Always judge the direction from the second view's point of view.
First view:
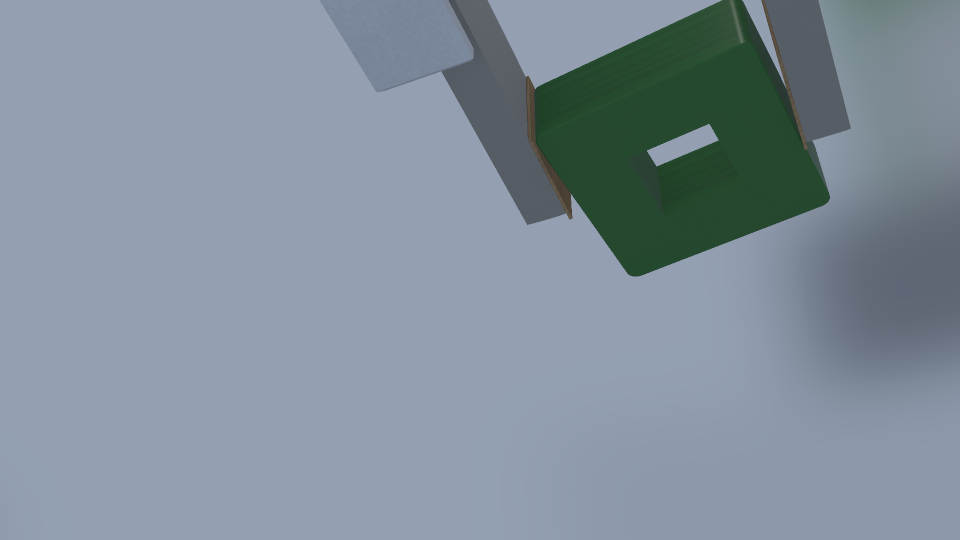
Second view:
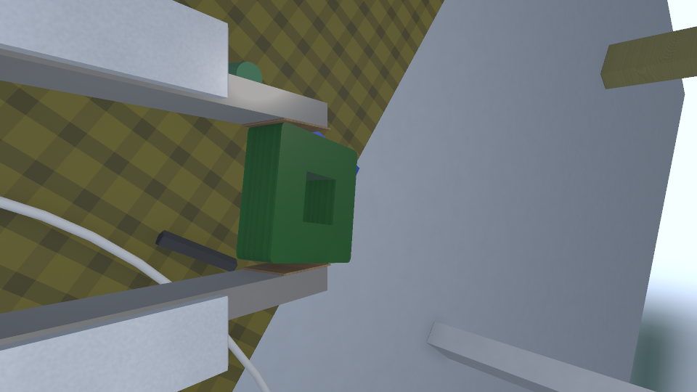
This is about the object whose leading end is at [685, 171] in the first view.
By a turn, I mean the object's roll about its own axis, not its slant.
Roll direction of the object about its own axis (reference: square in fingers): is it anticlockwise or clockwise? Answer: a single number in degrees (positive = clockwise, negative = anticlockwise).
7
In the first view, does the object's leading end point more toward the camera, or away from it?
toward
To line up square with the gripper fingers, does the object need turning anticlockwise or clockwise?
anticlockwise
